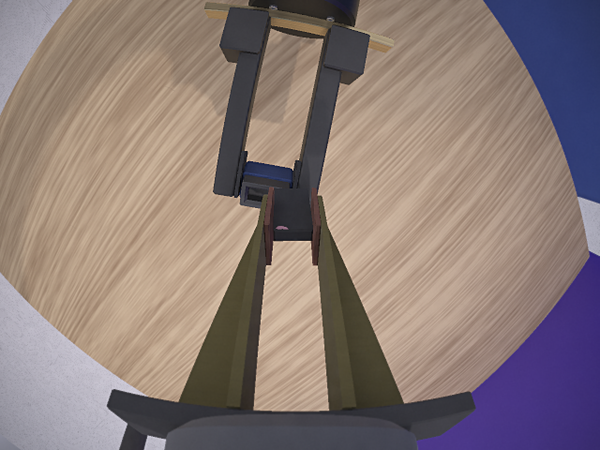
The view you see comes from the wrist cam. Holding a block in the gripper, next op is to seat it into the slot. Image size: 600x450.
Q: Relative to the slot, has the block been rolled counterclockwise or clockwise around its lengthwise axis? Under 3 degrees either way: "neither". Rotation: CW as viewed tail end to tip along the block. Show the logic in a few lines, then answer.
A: Across its tip, its midline runs from (276, 193) to (305, 193)
Matched to the slot, that would run from (276, 190) to (305, 195)
So it's rolled about 11° counterclockwise
So: Counterclockwise
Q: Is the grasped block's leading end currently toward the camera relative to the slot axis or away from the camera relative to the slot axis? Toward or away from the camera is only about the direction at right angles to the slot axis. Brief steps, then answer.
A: Tip at (291, 193), slot at (264, 197)
Gap along the axis ≈ 2.5 mm
Pushed straight in, it lands at (291, 190)
Its miss has a component of 10.1 px toward the camera
Scale that way ≈ 1.52 px/mm
Offset = 10.1 / 1.52 = 6.6 mm
So: Toward
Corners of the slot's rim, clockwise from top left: (248, 188), (281, 194), (279, 206), (246, 201)
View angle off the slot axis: 33 degrees
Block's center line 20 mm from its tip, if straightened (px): (290, 214)
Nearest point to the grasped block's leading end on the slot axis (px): (263, 200)
